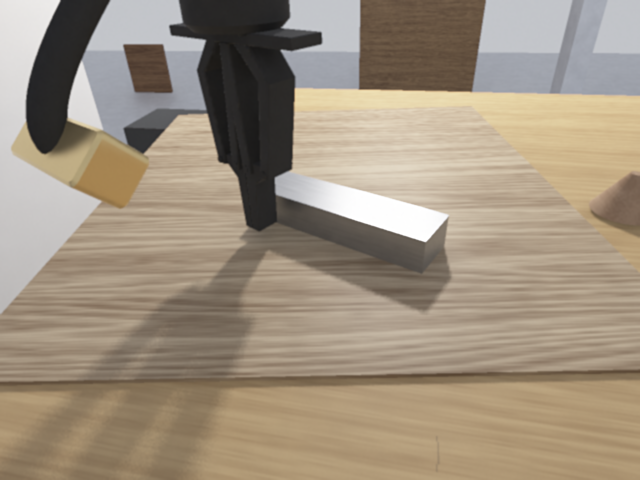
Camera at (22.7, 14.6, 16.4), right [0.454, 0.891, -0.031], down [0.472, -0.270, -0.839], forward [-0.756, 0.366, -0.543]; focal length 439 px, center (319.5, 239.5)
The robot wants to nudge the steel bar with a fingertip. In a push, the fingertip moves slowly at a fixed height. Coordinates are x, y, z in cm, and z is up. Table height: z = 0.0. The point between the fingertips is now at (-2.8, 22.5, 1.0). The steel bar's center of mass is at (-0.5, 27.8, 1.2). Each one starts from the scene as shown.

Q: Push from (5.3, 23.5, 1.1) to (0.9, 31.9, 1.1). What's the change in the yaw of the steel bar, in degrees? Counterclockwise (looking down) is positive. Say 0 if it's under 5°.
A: 41

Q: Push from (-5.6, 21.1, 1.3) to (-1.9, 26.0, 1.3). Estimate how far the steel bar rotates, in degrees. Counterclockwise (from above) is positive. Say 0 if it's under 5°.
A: -14

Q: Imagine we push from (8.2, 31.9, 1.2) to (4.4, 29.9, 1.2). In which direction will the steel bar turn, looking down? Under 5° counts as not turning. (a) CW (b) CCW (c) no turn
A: c

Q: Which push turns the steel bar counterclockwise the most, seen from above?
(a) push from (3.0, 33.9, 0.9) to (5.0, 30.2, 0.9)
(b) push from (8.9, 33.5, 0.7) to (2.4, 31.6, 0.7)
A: (b)

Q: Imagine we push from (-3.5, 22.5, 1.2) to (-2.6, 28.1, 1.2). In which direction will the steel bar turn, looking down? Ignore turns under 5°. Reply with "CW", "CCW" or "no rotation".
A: CW

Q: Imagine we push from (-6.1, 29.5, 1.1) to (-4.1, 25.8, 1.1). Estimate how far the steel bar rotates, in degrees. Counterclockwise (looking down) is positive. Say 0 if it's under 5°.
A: 20

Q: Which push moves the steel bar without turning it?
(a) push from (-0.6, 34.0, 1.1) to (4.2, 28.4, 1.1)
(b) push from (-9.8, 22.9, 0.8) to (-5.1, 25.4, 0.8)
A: (b)

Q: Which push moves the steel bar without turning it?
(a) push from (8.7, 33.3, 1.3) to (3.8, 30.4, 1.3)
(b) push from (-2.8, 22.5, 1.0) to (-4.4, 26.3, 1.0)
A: (a)

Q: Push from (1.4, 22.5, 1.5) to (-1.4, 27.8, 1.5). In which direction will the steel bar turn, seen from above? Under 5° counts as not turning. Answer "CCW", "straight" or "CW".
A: CW
